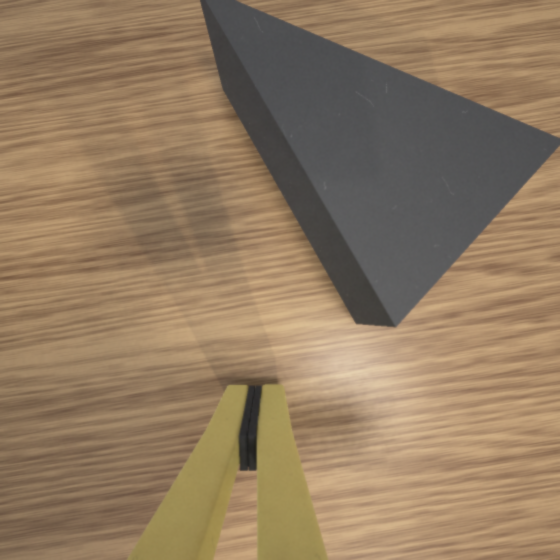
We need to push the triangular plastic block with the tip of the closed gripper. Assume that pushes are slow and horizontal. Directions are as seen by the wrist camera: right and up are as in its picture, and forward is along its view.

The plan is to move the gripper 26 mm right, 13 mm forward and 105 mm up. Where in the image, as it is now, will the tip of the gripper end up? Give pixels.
(320, 134)

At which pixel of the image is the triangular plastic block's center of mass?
(360, 176)

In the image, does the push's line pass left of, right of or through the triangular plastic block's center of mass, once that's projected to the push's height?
Left of it

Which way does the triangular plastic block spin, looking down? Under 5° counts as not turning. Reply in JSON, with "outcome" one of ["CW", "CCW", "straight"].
{"outcome": "CW"}
